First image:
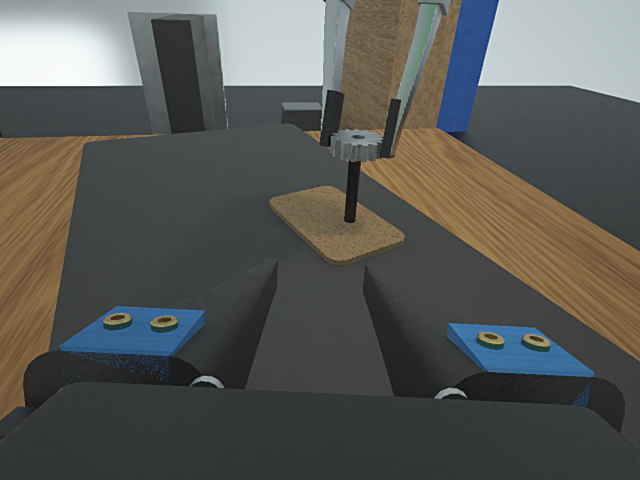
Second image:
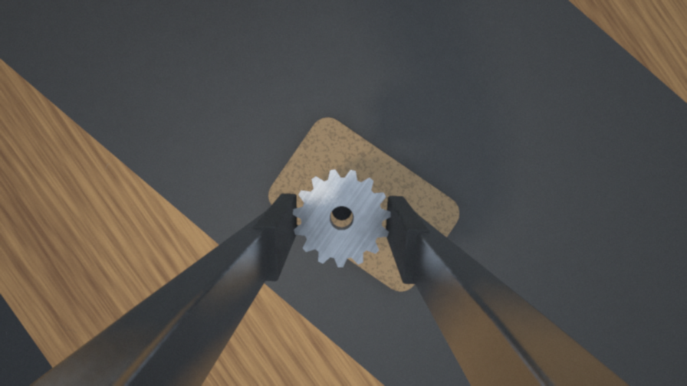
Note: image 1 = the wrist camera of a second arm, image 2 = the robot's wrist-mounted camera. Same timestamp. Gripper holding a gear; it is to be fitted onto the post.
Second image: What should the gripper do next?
Shift the gear 2 mm up in the image. Then push it straight on.
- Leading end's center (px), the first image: (356, 152)
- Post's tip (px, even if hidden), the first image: (355, 158)
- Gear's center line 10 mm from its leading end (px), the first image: (357, 140)
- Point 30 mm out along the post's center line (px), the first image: (358, 119)
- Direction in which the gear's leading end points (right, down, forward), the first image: [-0.04, 0.84, 0.54]
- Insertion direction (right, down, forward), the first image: [-0.03, 0.84, 0.54]
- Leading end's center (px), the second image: (341, 215)
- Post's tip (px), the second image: (341, 210)
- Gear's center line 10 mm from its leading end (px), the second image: (341, 217)
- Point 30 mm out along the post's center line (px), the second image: (342, 214)
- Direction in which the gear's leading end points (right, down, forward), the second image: [0.00, 0.01, 1.00]
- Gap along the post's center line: 4 mm
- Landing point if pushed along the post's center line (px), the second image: (341, 215)
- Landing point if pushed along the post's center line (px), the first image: (356, 157)
